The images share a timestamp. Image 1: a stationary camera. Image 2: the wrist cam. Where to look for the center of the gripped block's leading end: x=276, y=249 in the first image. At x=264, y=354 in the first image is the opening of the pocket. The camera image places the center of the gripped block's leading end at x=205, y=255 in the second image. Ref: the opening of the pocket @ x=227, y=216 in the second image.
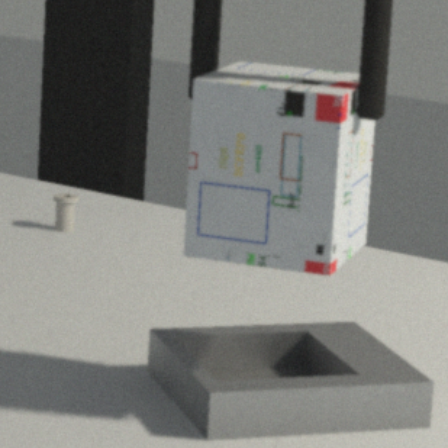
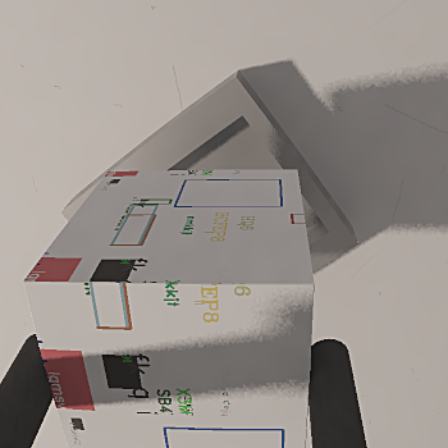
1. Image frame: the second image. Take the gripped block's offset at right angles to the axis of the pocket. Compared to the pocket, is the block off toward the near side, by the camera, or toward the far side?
Toward the near side, 3.9 mm.
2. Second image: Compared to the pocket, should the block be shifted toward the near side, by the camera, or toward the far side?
Toward the far side, 3.9 mm.
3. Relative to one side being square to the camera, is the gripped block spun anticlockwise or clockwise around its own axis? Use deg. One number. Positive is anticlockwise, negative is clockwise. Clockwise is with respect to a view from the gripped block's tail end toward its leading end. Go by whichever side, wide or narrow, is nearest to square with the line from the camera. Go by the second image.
14
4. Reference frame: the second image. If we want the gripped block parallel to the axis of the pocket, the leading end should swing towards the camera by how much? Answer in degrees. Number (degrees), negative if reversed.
0
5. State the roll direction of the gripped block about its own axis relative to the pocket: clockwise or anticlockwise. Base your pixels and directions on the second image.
clockwise
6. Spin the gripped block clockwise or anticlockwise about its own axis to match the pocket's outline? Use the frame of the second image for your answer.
anticlockwise
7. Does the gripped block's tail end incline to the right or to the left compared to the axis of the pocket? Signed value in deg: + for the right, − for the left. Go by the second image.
0
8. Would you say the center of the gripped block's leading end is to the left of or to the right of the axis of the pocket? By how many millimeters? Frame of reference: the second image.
4.4 mm left
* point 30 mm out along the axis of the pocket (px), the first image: x=269, y=272
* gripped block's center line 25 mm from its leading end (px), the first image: x=281, y=179
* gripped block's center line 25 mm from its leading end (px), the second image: x=195, y=301
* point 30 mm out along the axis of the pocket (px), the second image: x=220, y=255
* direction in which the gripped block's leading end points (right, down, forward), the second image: [0.00, -0.43, 0.90]
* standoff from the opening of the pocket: 39.6 mm
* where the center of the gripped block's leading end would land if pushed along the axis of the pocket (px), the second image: x=217, y=204
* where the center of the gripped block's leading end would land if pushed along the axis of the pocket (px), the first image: x=269, y=359
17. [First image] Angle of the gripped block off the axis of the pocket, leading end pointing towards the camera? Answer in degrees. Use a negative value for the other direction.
0
